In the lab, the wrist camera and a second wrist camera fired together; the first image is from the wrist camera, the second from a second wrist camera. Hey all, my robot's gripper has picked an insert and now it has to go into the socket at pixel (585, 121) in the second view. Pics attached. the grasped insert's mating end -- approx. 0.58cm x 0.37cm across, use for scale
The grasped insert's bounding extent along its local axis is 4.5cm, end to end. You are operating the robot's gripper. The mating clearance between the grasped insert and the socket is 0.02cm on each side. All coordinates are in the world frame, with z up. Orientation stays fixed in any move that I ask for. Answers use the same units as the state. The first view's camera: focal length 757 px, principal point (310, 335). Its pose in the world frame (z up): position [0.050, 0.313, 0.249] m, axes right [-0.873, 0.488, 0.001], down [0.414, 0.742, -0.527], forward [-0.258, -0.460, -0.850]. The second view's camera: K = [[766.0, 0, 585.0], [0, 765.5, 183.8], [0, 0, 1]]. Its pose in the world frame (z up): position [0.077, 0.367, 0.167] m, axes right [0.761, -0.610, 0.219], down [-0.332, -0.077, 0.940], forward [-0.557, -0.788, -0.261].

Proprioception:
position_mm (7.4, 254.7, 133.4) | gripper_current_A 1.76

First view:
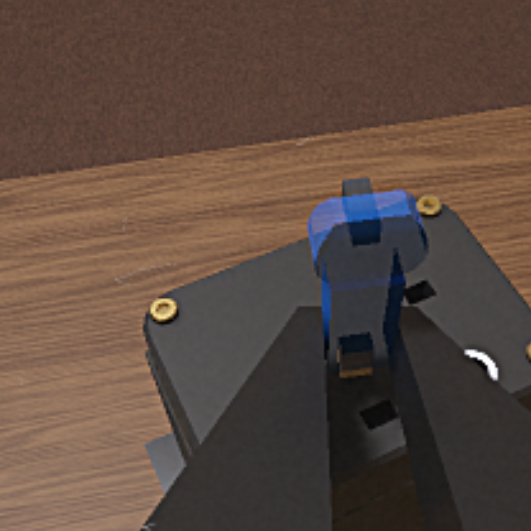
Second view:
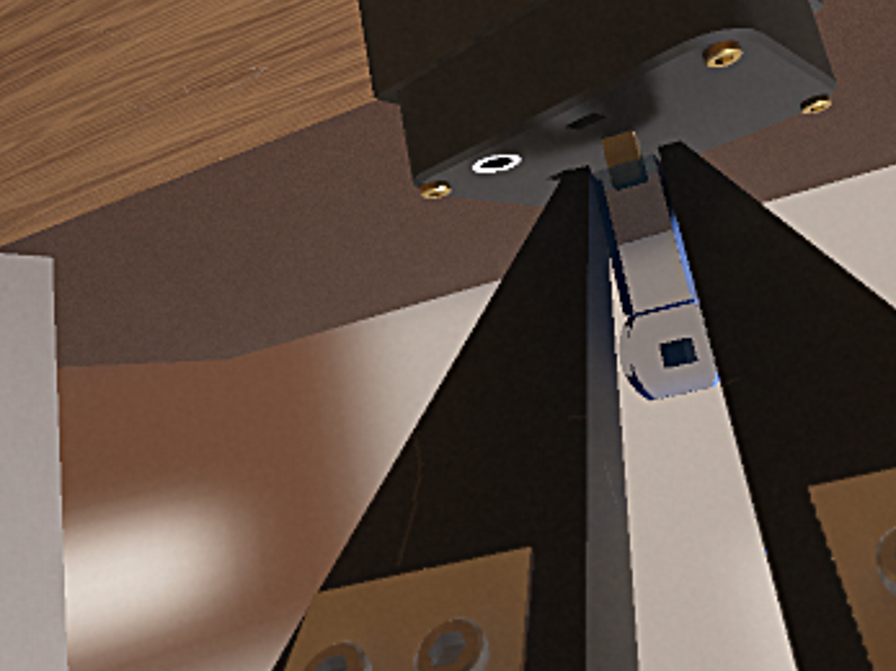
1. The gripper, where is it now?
(7.4, 254.7, 133.4)
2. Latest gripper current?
1.76 A
